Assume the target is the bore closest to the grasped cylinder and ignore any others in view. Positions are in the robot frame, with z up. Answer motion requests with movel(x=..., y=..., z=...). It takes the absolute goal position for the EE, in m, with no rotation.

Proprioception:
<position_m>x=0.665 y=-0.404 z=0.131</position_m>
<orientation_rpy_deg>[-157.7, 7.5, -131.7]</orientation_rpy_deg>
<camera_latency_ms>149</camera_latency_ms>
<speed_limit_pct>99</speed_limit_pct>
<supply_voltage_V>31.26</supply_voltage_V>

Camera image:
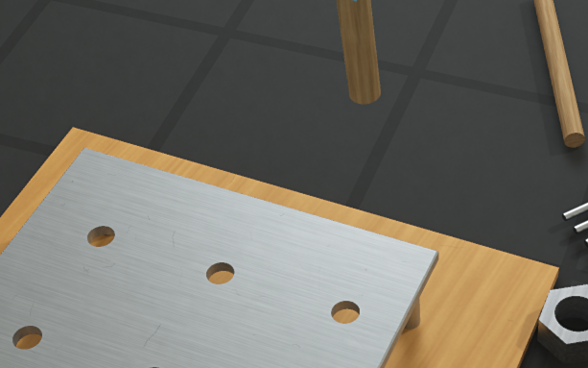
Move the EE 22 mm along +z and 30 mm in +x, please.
movel(x=0.695, y=-0.404, z=0.153)

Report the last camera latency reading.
149 ms
